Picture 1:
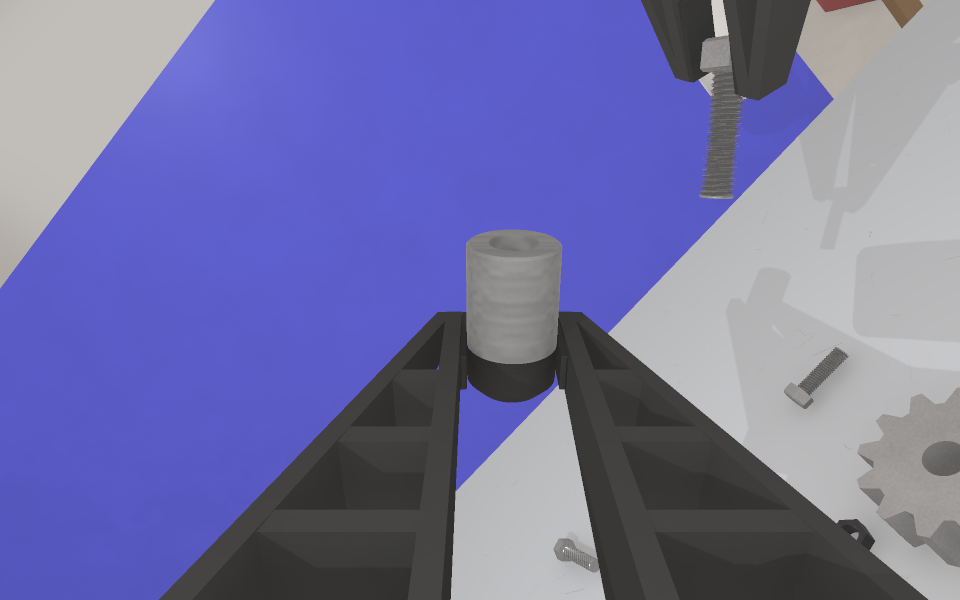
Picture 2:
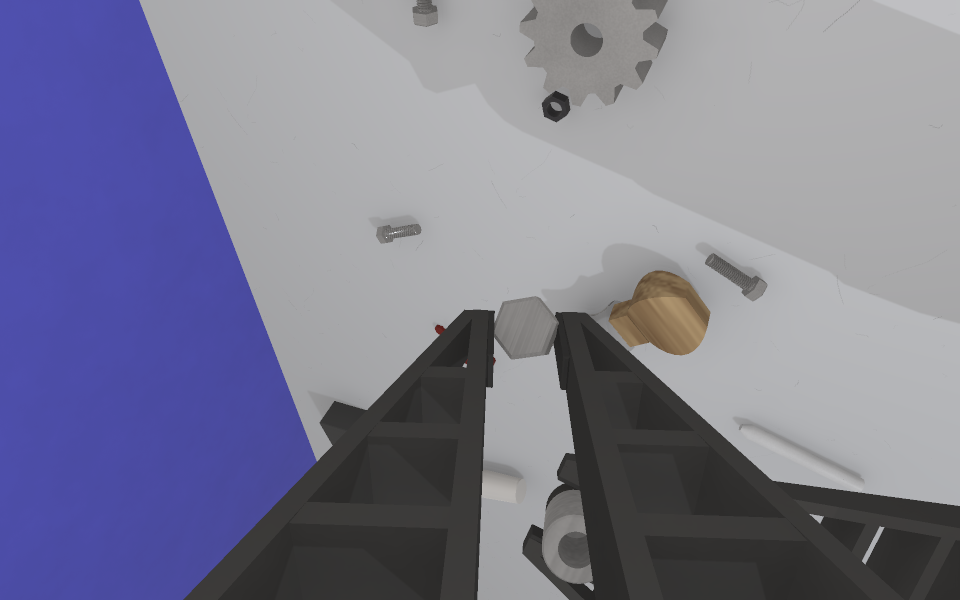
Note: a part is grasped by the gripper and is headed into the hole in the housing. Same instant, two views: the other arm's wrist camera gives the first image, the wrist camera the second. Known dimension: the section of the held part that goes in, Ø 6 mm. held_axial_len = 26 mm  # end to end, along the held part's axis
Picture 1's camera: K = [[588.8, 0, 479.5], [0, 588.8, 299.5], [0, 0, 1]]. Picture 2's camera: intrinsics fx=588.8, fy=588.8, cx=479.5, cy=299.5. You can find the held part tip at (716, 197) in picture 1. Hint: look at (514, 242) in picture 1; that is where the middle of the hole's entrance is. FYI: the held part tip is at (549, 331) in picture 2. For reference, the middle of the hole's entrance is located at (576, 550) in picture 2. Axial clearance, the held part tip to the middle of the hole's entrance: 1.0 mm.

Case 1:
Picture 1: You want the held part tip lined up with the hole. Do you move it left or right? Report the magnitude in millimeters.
31 mm left

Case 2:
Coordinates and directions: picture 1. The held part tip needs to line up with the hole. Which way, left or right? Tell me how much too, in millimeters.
31 mm left

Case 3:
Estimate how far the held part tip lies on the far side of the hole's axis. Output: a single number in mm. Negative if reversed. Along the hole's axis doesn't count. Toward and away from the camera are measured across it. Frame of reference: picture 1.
+32

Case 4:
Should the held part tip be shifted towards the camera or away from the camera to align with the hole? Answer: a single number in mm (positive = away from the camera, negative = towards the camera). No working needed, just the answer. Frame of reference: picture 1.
-32

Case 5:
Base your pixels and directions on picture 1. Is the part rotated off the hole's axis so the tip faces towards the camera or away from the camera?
Towards
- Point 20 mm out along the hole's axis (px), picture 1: (517, 96)
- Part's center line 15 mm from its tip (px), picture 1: (726, 110)
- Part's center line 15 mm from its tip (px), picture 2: (535, 329)
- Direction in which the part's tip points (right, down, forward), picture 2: [0.28, 0.07, 0.96]
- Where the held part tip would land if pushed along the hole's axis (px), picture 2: (549, 331)
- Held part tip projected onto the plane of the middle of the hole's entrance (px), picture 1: (715, 202)

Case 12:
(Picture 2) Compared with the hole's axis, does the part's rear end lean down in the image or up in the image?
Up

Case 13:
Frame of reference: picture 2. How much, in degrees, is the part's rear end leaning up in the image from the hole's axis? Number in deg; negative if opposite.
+4.3
